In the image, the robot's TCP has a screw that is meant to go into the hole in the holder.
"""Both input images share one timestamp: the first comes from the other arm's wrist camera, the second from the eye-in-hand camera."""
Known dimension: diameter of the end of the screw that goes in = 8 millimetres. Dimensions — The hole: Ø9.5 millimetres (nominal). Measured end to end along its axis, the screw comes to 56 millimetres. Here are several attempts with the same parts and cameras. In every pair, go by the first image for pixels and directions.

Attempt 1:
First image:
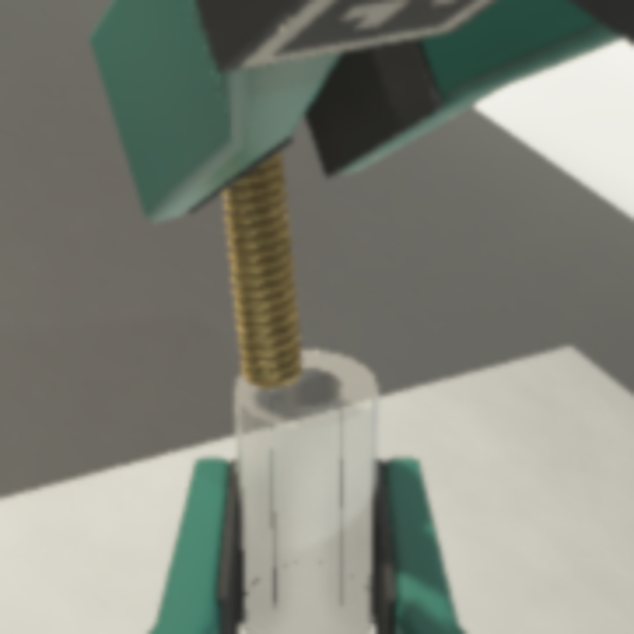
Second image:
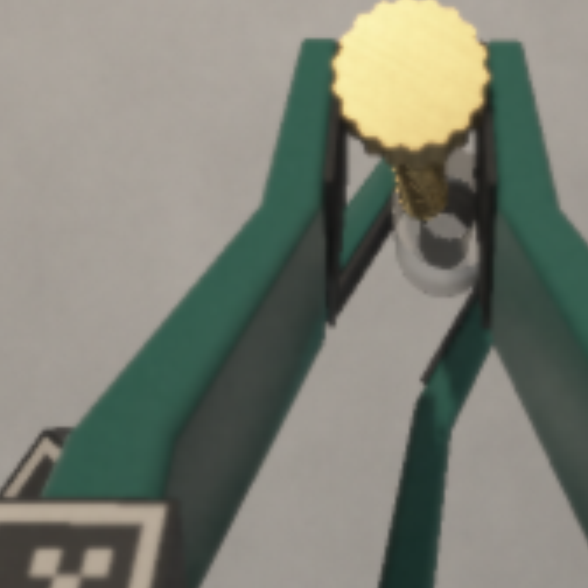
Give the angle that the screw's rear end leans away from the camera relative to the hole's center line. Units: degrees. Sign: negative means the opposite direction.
2

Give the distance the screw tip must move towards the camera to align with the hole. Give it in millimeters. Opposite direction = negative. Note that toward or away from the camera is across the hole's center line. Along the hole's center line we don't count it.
-1.3

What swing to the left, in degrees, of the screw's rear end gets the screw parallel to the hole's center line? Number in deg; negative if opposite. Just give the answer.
-4

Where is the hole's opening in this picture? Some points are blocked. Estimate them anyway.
(306, 386)

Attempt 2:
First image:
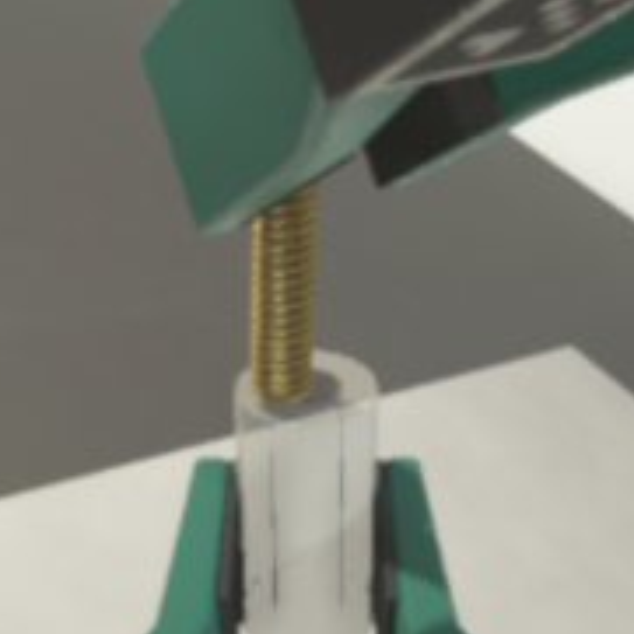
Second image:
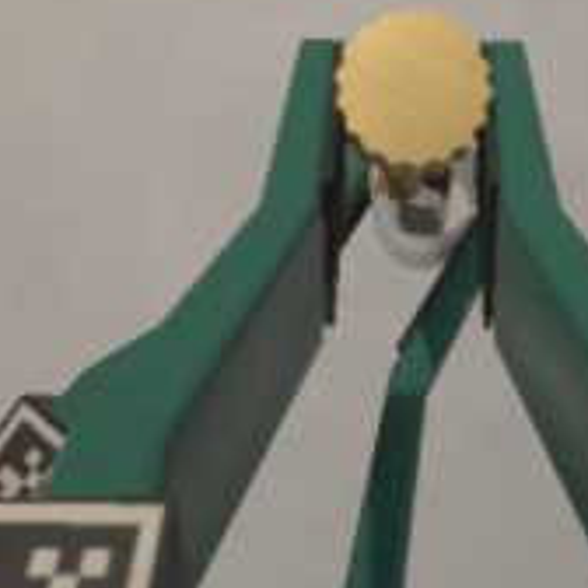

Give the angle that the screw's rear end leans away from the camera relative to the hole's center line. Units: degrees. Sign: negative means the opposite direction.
1

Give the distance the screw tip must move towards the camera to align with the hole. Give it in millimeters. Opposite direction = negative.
-2.7

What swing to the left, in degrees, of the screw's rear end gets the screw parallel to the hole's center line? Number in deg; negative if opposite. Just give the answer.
2

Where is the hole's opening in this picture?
(306, 386)

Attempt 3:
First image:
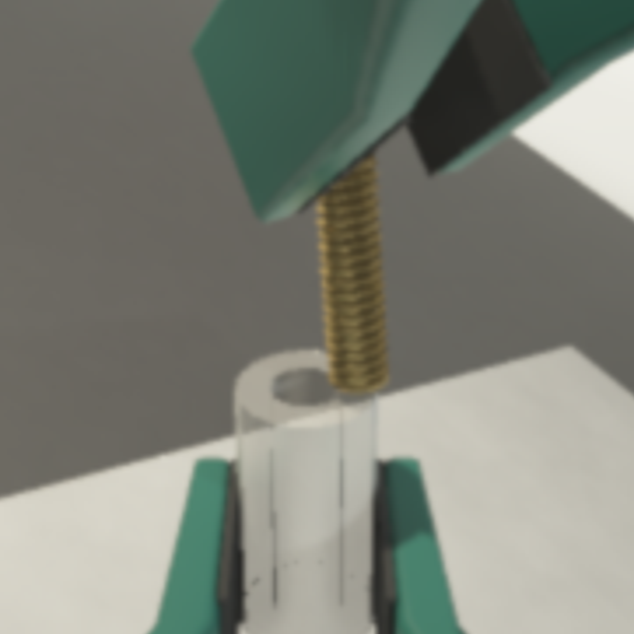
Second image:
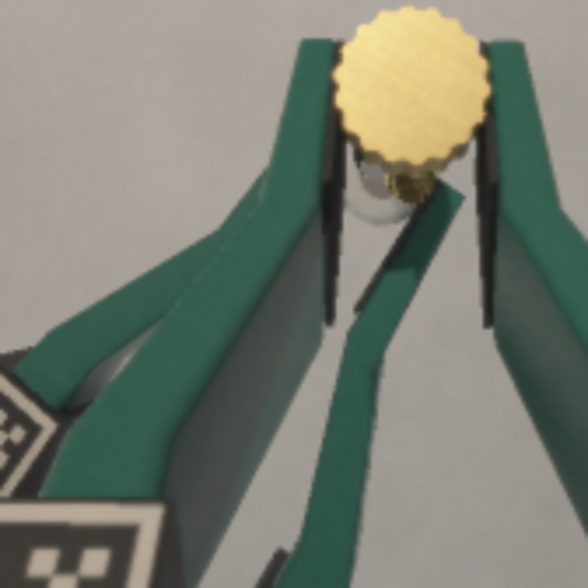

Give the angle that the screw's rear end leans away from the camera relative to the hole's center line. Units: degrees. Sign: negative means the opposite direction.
5

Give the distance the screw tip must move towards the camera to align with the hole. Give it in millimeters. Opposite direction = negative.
-0.9

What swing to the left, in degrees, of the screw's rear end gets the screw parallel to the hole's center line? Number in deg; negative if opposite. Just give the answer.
-4

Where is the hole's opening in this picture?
(306, 386)
